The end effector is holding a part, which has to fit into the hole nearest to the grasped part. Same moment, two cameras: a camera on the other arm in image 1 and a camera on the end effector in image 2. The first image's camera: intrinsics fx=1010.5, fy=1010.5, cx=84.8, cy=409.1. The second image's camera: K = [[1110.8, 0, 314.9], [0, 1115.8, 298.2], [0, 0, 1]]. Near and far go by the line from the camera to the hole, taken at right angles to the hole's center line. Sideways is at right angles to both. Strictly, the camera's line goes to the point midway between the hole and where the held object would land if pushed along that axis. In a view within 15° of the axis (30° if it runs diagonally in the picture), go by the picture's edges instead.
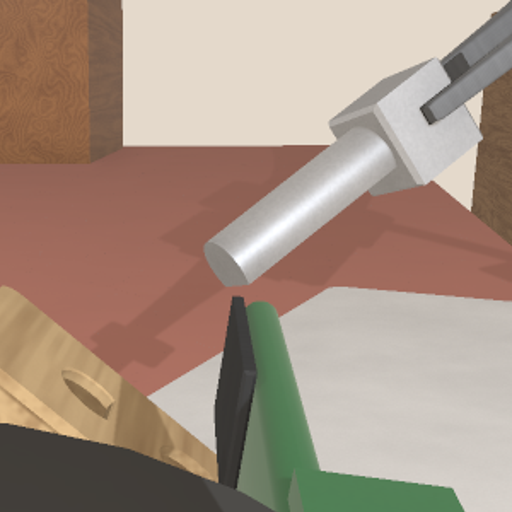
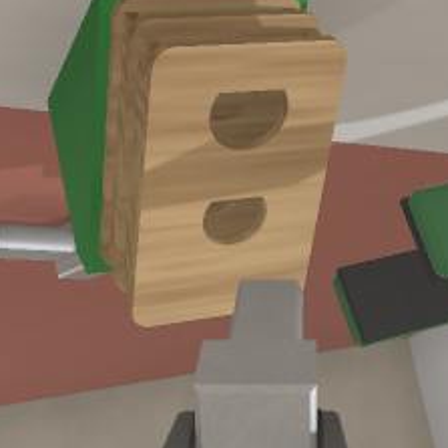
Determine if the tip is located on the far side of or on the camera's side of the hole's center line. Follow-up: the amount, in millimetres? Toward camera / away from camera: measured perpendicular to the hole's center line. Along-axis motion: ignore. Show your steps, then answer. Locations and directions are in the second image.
The second image: tip at [269, 297], hole at [234, 218]
The first image: tip at [226, 270], hole at [92, 394]
Let g be the gap along the axis, d the offset away from the second image's camera, and s the offset to the right in the second image
s ≈ -3.4 mm
In the second image it looks 17.8 mm out along the axis: 0.65 g + 0.76 d + 0.01 s = 17.8
In the first image it looks 37.3 mm out along the axis: 0.95 g - 0.2 d - 0.24 s = 37.3
Solving: g = 36.7 mm, d = -7.9 mm
Answer: 7.9 mm to the camera's side
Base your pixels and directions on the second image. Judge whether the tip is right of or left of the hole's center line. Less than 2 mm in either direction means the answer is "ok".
Left
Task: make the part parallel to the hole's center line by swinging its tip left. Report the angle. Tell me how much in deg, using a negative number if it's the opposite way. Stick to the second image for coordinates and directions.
+14
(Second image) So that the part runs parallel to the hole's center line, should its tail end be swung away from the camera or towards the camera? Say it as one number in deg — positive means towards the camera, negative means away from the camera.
-27
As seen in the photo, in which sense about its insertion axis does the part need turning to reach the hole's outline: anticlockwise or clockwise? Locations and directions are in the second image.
clockwise
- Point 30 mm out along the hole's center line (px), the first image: [186, 287]
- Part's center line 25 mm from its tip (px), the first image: [316, 199]
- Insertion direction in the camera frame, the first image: [-0.62, 0.71, 0.33]
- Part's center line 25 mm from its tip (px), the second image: [264, 348]
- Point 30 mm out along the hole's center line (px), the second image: [285, 291]
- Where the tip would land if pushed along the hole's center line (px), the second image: [208, 204]
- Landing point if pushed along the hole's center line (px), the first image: [113, 398]
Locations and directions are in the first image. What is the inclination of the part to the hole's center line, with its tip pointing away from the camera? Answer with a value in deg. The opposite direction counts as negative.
-29
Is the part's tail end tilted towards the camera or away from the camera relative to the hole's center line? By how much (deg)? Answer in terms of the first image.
29° away
